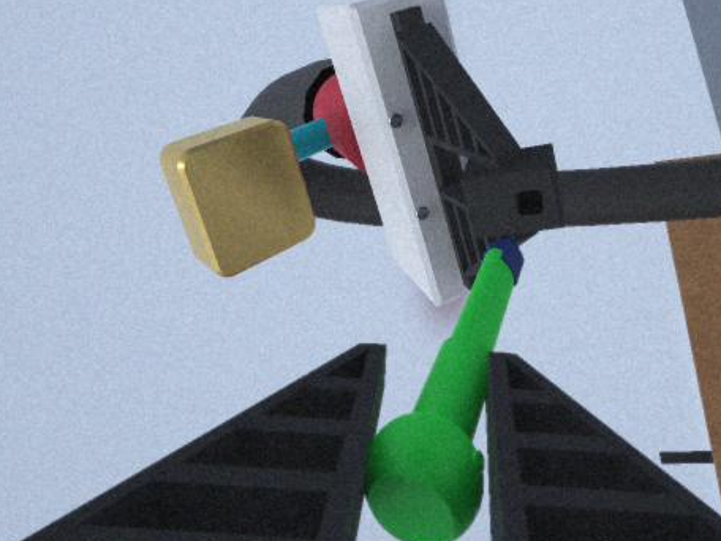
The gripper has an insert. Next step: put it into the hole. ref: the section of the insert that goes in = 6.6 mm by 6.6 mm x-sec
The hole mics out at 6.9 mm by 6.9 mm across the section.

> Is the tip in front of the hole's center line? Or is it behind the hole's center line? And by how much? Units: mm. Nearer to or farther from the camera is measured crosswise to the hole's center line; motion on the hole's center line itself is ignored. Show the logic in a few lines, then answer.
Tip at (507, 249), hole at (529, 202)
Gap along the axis ≈ 25.2 mm
Pushed straight in, it lands at (515, 196)
Its miss has a component of 4.0 px toward the viewer
Scale that way ≈ 3.49 px/mm
Offset = 4.0 / 3.49 = 1.1 mm
So: In front, 1.1 mm

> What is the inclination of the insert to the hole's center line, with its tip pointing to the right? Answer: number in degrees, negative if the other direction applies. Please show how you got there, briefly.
Tip at (507, 249)
50 mm back along its center line: (438, 436)
If it were straight, that would be at (478, 447)
The difference has a component of 40.7 px to the left
At about 7.39 px/mm, that's 40.7 / 7.39 = 5.5 mm
Its rear end leans asin(5.5 / 50) = 6° that way, so its tip points to the right
So: 6

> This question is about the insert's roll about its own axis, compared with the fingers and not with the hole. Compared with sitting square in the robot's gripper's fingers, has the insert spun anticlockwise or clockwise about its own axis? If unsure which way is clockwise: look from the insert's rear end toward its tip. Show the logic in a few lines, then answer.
Across its tip, its midline runs from (497, 252) to (517, 246)
Square in the fingers, that would run from (496, 247) to (518, 251)
So it's rolled about 30° anticlockwise
So: Anticlockwise

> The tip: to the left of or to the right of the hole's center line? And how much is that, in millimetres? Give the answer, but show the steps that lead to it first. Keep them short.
Tip at (507, 249), hole at (529, 202)
Gap along the axis ≈ 25.2 mm
Pushed straight in, it lands at (515, 196)
Its miss has a component of 15.0 px to the left
Scale that way ≈ 3.93 px/mm
Offset = 15.0 / 3.93 = 3.8 mm
So: Left, 3.8 mm

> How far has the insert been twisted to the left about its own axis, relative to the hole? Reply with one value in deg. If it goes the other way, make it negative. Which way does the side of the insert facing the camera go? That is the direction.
13

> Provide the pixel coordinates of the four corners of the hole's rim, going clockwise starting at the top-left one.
(513, 192), (540, 188), (545, 212), (518, 216)

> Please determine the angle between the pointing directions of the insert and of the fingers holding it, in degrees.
15°
